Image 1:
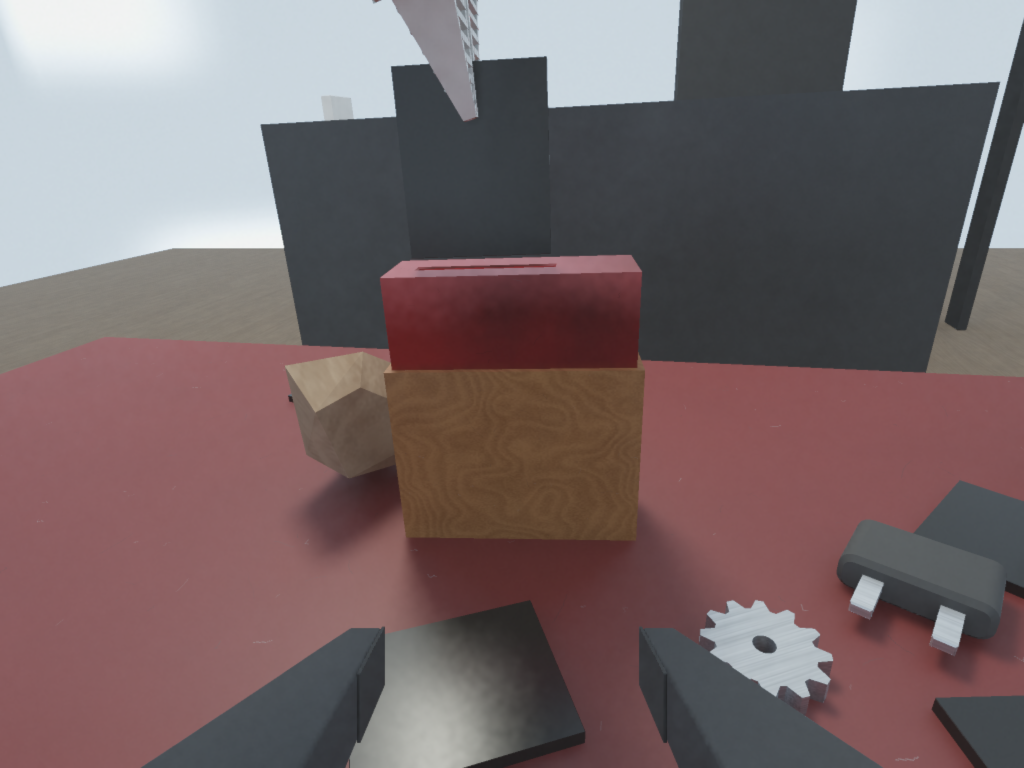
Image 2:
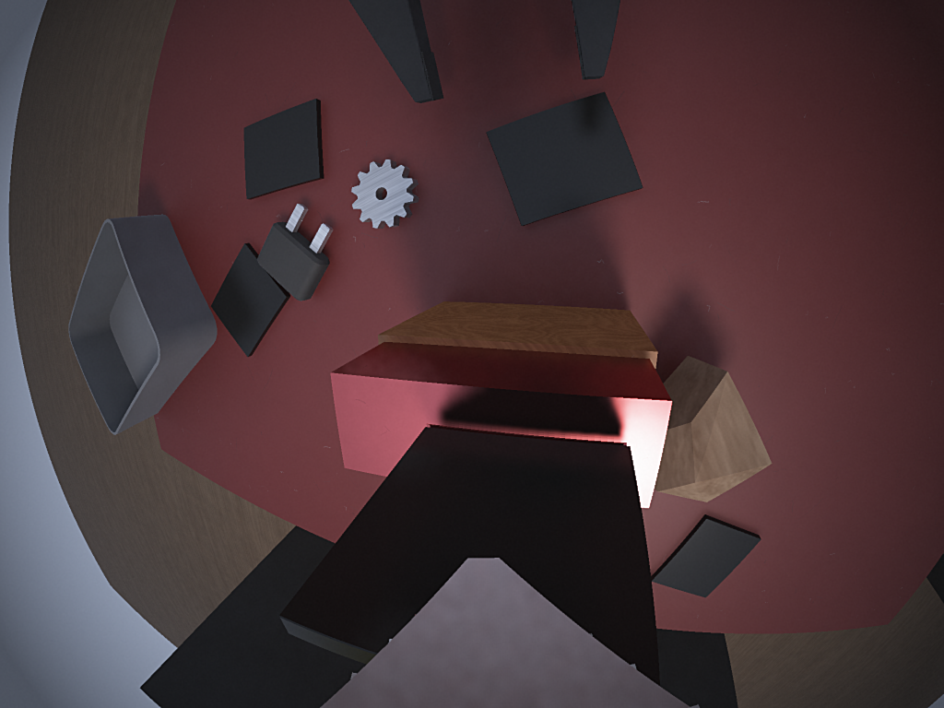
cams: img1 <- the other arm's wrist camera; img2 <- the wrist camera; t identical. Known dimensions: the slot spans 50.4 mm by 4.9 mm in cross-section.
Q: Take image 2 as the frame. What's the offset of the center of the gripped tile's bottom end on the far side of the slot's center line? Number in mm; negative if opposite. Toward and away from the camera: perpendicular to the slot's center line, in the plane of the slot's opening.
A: -3

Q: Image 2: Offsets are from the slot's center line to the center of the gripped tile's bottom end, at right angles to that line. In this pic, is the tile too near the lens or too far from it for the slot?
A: Too near

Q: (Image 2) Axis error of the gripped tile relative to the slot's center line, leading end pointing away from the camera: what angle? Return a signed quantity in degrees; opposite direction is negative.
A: -0.9

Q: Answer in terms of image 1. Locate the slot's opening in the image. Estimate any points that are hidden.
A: x=485, y=267

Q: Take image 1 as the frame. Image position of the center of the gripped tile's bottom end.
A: x=481, y=255

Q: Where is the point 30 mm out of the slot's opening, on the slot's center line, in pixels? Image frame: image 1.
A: x=480, y=180

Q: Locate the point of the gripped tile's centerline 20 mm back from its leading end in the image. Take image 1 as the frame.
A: x=477, y=197

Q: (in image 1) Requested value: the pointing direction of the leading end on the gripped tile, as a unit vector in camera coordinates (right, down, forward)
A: [0.05, 0.93, 0.37]

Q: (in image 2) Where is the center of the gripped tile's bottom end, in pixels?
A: x=525, y=445

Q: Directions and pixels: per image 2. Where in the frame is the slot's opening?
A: x=523, y=445

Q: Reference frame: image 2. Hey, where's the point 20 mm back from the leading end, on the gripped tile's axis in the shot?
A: x=511, y=495

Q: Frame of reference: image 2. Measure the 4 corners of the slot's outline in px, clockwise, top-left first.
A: x=428, y=426, x=624, y=444, x=621, y=461, x=429, y=442

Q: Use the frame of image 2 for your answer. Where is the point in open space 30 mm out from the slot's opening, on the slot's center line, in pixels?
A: x=500, y=520

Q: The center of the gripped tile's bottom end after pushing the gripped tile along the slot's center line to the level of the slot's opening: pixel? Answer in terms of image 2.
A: x=527, y=436

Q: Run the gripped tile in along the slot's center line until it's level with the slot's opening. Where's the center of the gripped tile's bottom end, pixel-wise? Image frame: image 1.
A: x=482, y=268
